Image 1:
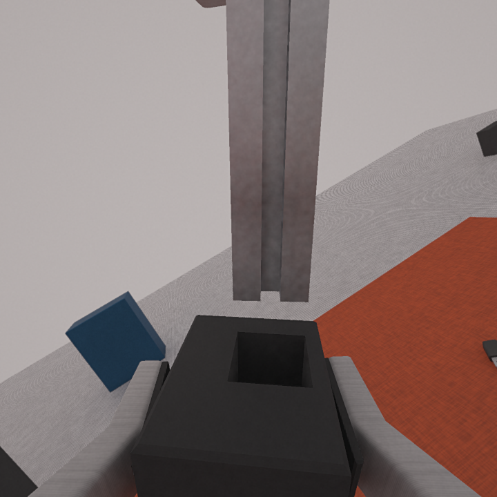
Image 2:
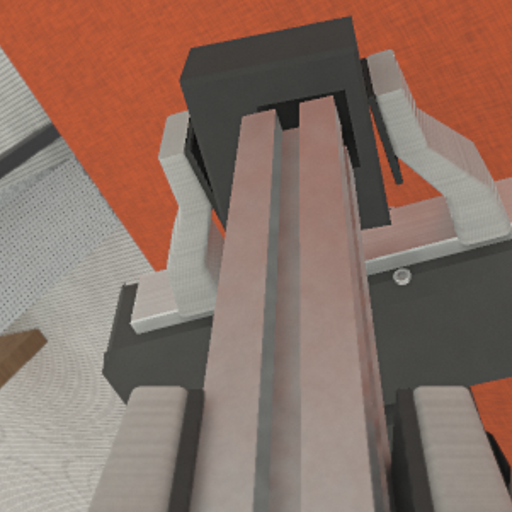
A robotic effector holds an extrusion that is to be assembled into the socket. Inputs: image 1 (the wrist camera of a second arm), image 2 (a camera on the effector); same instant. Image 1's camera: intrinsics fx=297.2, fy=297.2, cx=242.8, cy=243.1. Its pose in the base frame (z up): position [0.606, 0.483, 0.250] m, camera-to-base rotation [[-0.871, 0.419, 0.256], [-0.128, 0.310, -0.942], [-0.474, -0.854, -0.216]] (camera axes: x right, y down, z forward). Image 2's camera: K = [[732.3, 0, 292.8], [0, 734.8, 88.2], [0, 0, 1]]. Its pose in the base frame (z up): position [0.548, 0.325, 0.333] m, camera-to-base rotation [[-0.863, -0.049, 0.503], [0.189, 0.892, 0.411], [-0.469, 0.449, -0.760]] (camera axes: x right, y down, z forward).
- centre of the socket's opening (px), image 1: (270, 356)
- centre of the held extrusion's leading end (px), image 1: (269, 284)
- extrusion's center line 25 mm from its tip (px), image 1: (271, 201)
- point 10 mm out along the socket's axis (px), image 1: (271, 326)
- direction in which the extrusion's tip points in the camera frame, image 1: [0.01, 0.94, 0.33]
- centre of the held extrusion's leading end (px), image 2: (299, 145)
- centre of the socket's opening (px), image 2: (309, 137)
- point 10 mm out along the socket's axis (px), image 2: (310, 157)
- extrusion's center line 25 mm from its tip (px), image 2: (299, 212)
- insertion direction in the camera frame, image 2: [0.01, -0.42, 0.91]
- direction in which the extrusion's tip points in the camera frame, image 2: [0.00, -0.44, 0.90]
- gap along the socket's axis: 18.8 mm
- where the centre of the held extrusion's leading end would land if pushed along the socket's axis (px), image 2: (298, 107)
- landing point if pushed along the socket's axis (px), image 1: (268, 337)
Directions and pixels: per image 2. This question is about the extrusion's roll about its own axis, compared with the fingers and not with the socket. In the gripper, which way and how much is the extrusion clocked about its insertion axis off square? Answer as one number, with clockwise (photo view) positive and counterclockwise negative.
-14°
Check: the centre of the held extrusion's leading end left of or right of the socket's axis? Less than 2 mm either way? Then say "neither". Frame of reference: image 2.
left
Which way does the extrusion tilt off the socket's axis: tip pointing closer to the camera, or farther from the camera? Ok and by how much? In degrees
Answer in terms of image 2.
1° closer
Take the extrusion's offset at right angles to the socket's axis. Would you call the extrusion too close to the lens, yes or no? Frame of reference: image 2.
Yes
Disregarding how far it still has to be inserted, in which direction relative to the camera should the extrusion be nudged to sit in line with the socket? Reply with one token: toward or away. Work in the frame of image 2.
away
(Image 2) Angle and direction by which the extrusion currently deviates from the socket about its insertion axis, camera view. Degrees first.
3° counterclockwise
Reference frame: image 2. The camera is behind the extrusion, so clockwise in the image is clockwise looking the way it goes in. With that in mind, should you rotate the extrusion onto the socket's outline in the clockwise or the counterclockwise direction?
Rotate it in the clockwise direction.
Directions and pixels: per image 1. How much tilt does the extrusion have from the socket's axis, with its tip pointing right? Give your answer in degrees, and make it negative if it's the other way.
0
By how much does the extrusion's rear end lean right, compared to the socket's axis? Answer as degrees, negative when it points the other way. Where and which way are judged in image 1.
0
